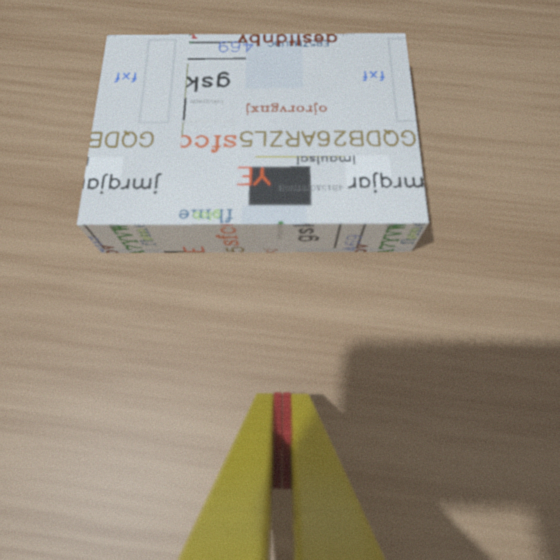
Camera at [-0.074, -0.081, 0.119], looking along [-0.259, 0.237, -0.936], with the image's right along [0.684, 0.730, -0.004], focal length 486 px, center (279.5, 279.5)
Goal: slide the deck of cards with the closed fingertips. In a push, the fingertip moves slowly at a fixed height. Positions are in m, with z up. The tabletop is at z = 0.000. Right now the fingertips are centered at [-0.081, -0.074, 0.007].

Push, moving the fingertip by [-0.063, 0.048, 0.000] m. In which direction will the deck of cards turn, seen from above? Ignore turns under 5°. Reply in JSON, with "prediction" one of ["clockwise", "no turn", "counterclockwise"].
{"prediction": "no turn"}

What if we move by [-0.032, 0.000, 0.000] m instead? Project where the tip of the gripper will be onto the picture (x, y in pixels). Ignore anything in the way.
[189, 315]
